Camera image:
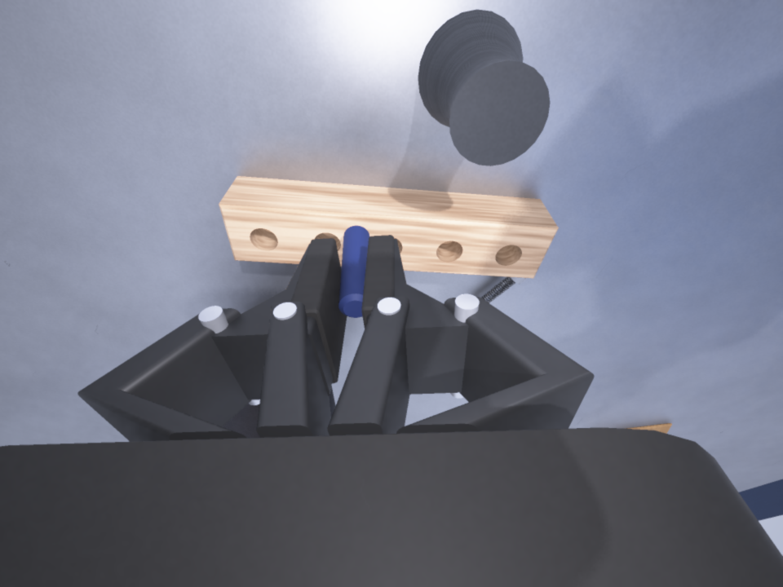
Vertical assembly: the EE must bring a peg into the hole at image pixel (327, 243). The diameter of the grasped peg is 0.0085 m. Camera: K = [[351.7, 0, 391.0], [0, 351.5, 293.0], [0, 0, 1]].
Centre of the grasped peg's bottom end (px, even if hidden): [356, 234]
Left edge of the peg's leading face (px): [347, 233]
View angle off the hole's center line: 37.2 degrees
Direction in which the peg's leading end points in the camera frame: [-0.06, -0.66, 0.75]
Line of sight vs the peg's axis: 32.0 degrees
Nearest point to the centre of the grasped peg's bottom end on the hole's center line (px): [325, 252]
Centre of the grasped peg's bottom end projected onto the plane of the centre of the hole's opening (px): [357, 226]
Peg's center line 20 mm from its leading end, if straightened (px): [352, 275]

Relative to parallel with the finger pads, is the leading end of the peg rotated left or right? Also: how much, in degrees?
3.8 degrees left

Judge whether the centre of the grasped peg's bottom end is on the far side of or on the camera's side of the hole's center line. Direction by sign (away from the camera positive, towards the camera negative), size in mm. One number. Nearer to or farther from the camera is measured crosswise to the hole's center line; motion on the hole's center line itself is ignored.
-9.3

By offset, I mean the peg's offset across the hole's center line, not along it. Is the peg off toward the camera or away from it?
toward

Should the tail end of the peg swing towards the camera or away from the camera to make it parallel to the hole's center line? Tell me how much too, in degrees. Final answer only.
3.2 degrees away

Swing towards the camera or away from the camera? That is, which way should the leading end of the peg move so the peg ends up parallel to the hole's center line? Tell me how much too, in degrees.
3.2 degrees towards

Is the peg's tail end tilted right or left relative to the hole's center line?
Right

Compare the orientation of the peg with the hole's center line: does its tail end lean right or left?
Right

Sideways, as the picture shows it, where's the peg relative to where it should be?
Too far right

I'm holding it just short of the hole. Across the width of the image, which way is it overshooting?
To the right.
